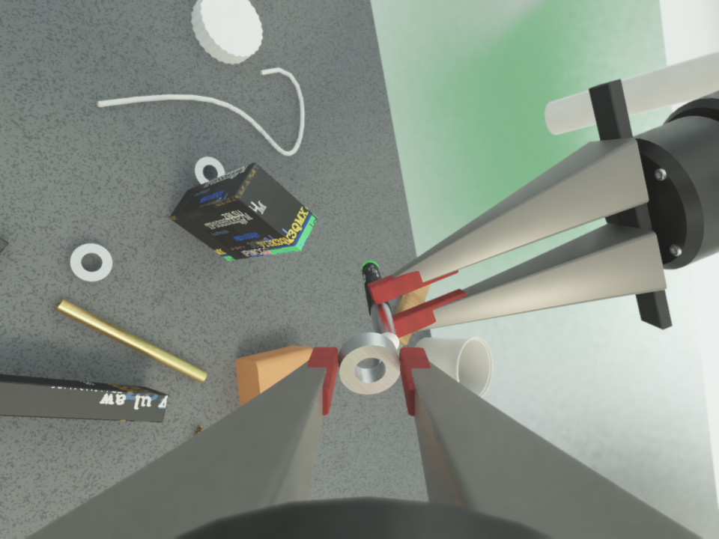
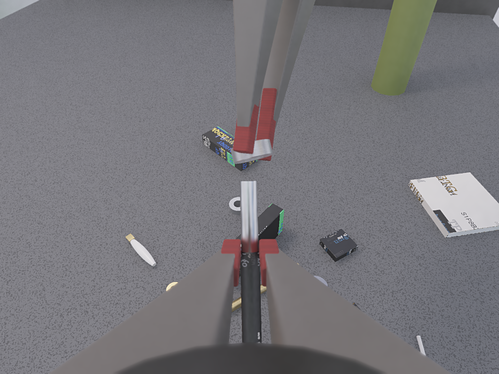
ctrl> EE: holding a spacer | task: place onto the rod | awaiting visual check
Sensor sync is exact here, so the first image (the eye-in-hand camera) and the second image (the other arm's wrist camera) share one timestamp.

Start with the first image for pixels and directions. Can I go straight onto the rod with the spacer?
No. Swing the spacer's rear end 12.4° nearer to the camera, pivoting on its leading end. Shift the spacer 8.1 mm to the right and 1.5 mm further from the camera. Then guide it straight on.
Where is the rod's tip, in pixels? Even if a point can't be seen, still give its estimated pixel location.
(387, 343)
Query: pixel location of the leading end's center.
(367, 356)
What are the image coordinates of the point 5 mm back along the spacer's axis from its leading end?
(369, 365)
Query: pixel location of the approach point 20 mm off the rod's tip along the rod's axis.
(393, 367)
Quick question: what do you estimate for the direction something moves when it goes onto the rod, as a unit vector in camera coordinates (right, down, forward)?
[-0.04, -0.27, 0.96]
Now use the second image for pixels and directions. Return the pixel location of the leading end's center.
(253, 159)
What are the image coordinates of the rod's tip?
(248, 181)
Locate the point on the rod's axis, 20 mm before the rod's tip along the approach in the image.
(247, 141)
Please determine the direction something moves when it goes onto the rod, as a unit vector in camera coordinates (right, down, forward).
[0.02, 1.00, 0.02]
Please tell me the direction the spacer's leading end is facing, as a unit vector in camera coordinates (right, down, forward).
[0.24, 0.97, 0.01]
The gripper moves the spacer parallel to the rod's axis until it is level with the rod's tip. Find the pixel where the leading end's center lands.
(254, 181)
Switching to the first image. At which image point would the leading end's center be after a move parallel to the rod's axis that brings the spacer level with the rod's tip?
(365, 343)
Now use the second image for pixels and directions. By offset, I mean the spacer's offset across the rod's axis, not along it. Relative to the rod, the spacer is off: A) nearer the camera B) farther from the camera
B
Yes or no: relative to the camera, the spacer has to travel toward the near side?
Yes
